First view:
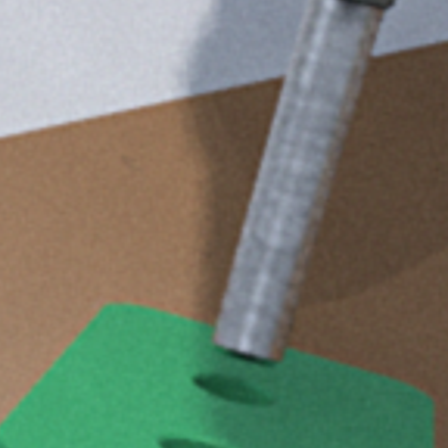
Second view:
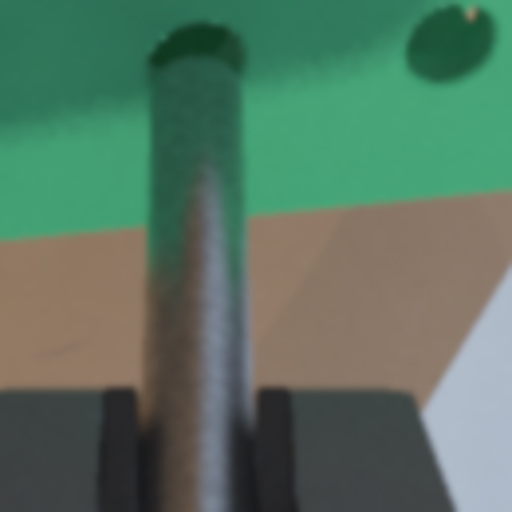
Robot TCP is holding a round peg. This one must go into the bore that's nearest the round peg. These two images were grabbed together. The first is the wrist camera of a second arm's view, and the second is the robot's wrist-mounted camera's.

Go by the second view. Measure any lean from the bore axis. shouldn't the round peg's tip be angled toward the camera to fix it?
yes

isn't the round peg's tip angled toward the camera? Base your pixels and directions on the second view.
no

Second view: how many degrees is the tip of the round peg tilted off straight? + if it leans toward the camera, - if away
-4°

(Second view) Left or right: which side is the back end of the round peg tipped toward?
Left

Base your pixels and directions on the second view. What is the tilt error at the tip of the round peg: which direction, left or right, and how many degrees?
Right, 13°

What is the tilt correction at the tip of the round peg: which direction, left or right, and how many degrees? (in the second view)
Left, 13°
